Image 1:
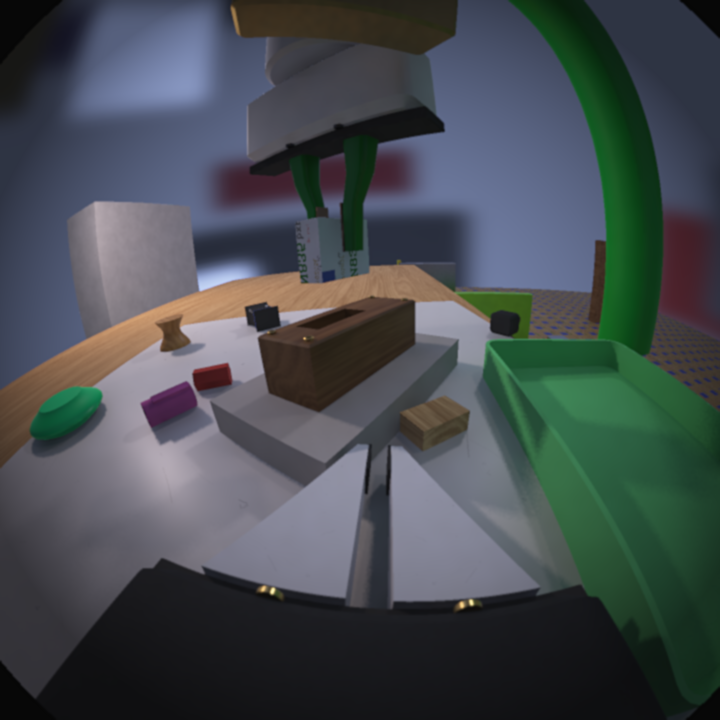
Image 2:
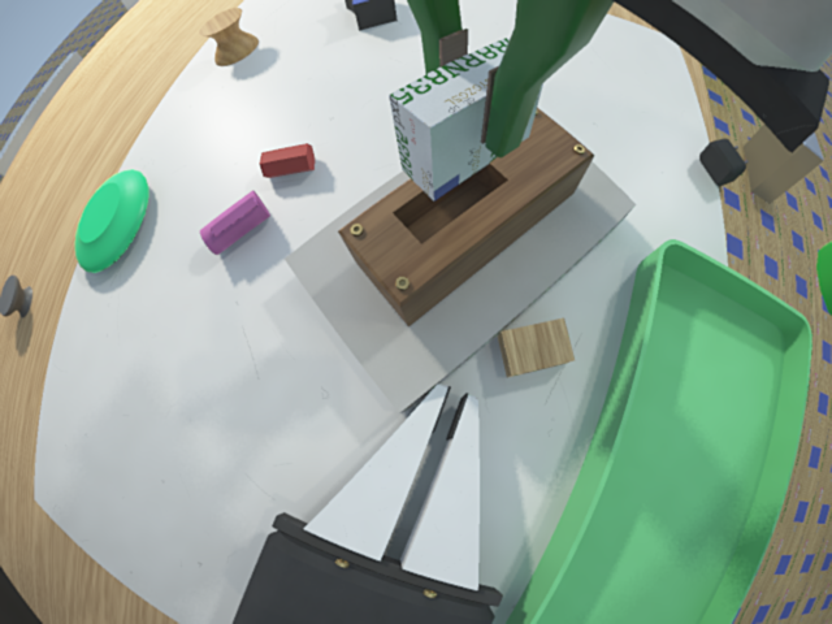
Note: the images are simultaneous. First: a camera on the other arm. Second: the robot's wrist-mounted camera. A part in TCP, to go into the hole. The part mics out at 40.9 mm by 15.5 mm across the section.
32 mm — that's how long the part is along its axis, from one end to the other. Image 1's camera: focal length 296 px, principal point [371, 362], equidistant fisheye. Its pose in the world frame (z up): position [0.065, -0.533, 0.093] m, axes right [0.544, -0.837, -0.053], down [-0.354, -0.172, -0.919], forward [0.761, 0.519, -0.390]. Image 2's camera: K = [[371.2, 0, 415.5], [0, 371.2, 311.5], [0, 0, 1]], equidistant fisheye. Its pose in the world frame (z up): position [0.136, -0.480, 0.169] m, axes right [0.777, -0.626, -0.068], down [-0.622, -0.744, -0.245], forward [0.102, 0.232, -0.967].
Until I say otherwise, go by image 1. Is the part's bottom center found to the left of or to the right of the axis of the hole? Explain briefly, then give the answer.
Bottom at [337, 277], hole at [333, 317]
Gap along the axis ≈ 21.7 mm
Pushed straight in, it lands at [340, 315]
Its miss has a component of 7.5 px right
Scale that way ≈ 1.78 px/mm
Offset = 7.5 / 1.78 = 4.2 mm
=> Right
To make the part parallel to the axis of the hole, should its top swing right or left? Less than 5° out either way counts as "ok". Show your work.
Bottom at [337, 277]
30 mm back along its center line: [333, 223]
If it were straight, that would be at [333, 223]
The difference has a component of 0.0 px right
At about 1.87 px/mm, that's 0.0 / 1.87 = 0.0 mm
Its top leans asin(0.0 / 30) = 0° that way
=> ok
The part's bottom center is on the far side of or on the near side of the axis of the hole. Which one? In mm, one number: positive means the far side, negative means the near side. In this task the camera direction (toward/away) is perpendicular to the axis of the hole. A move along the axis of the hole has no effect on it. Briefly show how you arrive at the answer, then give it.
Image 1: bottom at [337, 277], hole at [333, 317]
Image 2: bottom at [467, 151], hole at [452, 195]
Let g be the gap along the axis, d the offset away from image 1's camera, and s the offset to the right in image 1
s ≈ 4.2 mm
In image 1 it looks 21.9 mm out along the axis: 0.97 g + 0.24 d = 21.9
In image 2 it looks 14.4 mm out along the axis: 0.53 g + 0.84 d - 0.1 s = 14.4
Solving: g = 21.6 mm, d = 4.0 mm
=> 4.0
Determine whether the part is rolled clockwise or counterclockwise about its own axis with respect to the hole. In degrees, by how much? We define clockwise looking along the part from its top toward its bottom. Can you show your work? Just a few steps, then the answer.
Across its bottom, its midline runs from [326, 277] to [348, 277]
Matched to the hole, that would run from [326, 277] to [348, 277]
So it's rolled about 0°
=> 0°
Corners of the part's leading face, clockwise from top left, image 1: [300, 283], [348, 273], [369, 273], [322, 283]
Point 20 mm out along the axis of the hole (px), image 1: [329, 282]
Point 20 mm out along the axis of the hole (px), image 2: [453, 162]
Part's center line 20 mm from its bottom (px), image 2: [471, 107]
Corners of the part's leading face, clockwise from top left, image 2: [401, 169], [496, 111], [528, 137], [434, 201]
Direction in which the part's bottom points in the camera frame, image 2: [0.07, 0.24, 0.97]
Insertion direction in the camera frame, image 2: [0.07, 0.24, 0.97]
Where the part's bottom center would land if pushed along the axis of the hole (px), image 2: [464, 188]
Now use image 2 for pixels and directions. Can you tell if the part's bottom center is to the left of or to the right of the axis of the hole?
Right
